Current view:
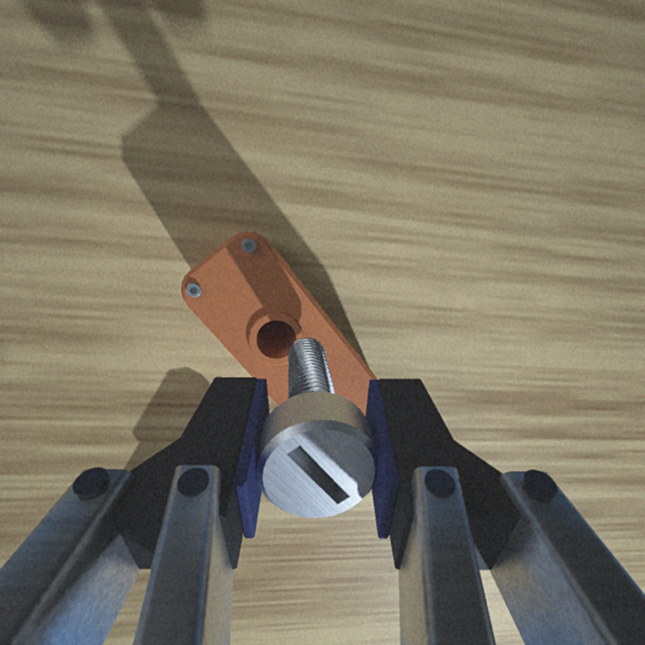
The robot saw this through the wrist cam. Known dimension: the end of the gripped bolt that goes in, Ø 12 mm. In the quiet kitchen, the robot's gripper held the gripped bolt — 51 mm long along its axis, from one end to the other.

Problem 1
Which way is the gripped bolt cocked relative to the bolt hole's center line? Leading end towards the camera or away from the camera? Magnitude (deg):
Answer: Towards, 8 degrees

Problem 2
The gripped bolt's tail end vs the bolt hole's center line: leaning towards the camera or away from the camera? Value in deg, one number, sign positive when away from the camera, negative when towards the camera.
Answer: +8

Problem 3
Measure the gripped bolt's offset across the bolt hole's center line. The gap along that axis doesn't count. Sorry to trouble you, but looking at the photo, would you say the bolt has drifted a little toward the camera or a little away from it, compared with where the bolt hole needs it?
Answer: away

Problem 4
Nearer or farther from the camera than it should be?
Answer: farther

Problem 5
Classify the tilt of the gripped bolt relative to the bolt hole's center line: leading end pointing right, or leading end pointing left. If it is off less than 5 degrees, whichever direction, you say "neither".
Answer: neither

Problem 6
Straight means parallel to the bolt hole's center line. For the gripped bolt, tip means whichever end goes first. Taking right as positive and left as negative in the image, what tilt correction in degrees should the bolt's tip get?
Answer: -3°

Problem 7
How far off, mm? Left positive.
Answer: -9 mm

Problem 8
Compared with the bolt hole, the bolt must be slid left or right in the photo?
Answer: Left
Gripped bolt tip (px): (306,353)
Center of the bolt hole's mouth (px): (276,339)
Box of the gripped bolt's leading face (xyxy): [288, 337, 324, 369]
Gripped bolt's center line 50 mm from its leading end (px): (319,471)
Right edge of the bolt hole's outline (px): (296,337)
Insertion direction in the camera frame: [-0.12, -0.22, 0.97]
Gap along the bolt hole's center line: 7 mm
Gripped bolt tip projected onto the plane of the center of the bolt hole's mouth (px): (305,347)
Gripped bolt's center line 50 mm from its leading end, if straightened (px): (328,438)
